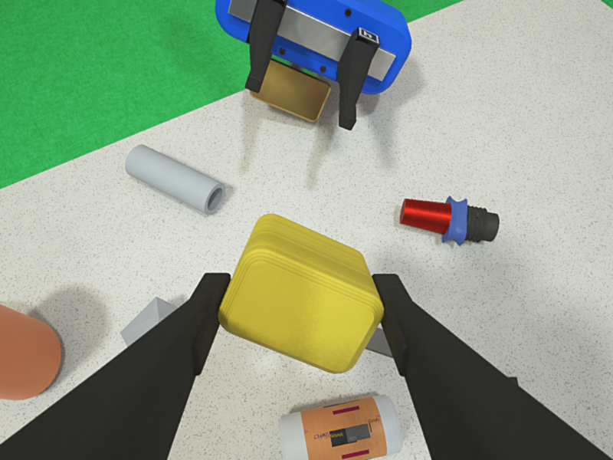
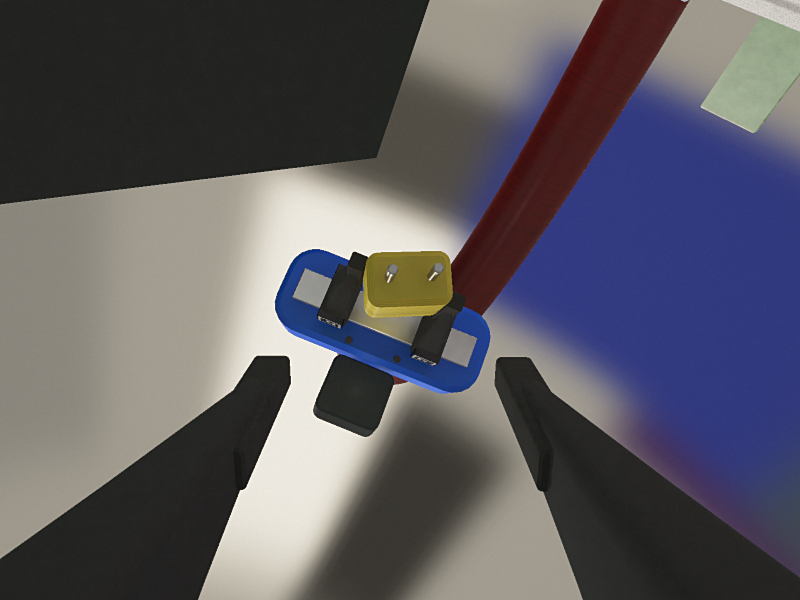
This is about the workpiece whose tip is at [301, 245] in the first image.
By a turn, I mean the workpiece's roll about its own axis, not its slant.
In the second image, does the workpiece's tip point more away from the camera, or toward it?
toward
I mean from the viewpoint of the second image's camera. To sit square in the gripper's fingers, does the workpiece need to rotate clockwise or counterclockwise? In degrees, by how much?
clockwise, 24.5°
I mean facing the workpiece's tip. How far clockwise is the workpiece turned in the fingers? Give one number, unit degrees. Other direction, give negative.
-24.5
